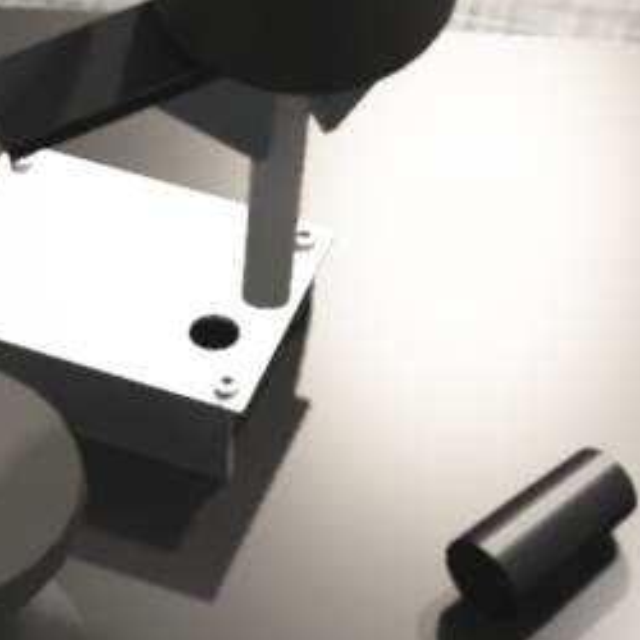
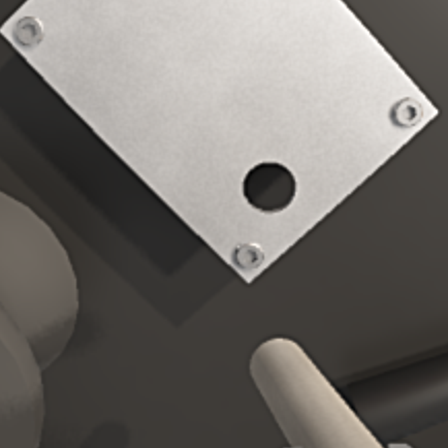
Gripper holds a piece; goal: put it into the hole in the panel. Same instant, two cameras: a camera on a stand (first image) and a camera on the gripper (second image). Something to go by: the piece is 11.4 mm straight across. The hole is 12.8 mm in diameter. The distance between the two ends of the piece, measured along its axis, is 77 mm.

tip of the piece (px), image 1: (265, 296)
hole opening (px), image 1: (214, 332)
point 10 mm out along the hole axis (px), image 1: (214, 302)
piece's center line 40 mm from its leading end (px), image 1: (279, 134)
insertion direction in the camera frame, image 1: [0.02, 0.66, 0.75]
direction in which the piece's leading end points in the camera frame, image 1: [-0.04, 0.80, 0.60]
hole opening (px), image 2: (269, 187)
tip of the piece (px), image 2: (277, 365)
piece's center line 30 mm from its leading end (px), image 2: (318, 424)
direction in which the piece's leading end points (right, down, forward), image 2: [-0.24, -0.01, 0.97]
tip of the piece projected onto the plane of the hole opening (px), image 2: (264, 290)
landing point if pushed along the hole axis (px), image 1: (261, 411)

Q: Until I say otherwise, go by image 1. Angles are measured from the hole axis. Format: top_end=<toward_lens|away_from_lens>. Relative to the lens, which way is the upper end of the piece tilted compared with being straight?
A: top_end=away_from_lens

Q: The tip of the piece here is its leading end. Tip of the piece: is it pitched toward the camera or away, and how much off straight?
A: Toward, 12°

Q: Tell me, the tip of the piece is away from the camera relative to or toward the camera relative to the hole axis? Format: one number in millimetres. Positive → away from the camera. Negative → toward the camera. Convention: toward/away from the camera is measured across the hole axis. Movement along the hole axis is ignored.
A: -24

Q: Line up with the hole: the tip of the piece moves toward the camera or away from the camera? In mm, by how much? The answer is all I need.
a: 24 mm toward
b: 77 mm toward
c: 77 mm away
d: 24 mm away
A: d

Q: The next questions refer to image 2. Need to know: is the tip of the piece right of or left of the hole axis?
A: left

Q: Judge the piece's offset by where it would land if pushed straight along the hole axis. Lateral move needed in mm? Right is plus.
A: 6 mm
